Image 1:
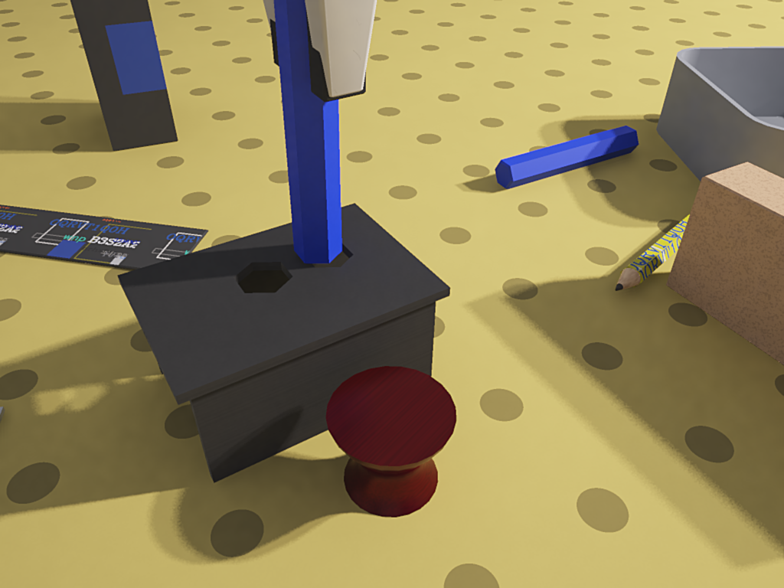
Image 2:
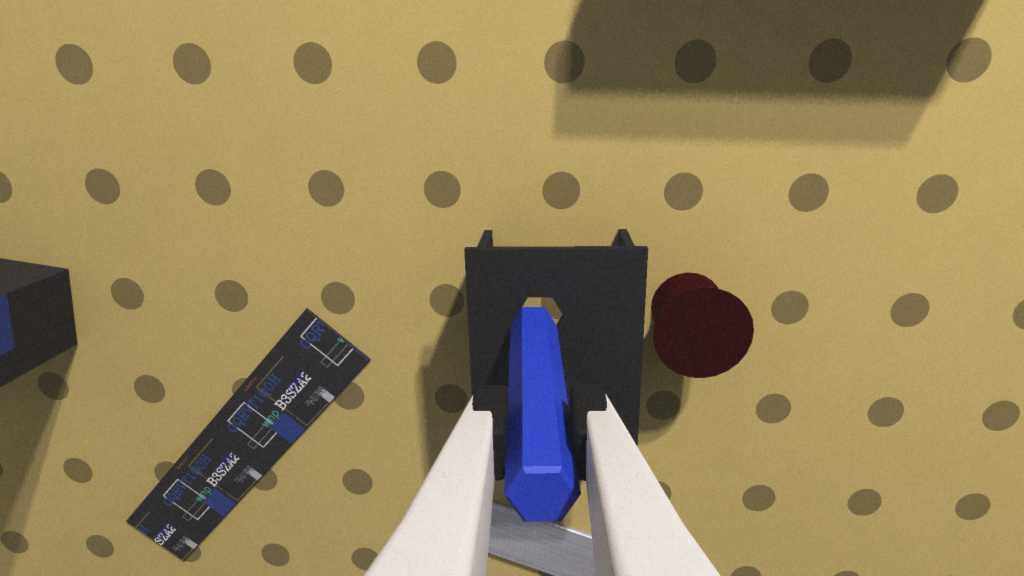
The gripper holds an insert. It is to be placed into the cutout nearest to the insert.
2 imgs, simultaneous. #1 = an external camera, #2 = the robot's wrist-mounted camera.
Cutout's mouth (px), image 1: [328, 254]
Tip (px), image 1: [318, 252]
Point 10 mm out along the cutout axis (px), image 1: [327, 228]
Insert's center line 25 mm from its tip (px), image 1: [314, 184]
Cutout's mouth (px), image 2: [540, 316]
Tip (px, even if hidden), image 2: [533, 324]
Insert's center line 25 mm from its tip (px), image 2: [535, 358]
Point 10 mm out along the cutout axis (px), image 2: [539, 328]
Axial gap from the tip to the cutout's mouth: 0 mm
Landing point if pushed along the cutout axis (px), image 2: [533, 323]
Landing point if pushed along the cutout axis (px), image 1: [318, 254]
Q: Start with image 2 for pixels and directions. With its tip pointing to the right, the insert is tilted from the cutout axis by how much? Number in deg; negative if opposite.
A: -3.0
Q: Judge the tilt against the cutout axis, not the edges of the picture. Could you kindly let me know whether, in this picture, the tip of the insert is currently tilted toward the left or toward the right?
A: The tip is tilted toward the left.
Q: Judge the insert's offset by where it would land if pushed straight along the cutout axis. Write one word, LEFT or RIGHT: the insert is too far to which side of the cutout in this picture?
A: LEFT
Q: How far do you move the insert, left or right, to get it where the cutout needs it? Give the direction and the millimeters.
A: 2 mm right
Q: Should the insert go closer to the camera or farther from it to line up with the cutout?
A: Closer
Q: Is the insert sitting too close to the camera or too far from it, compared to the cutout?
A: Too far
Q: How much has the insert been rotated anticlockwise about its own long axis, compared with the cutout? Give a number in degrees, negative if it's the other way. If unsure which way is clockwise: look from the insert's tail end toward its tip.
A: 0.0
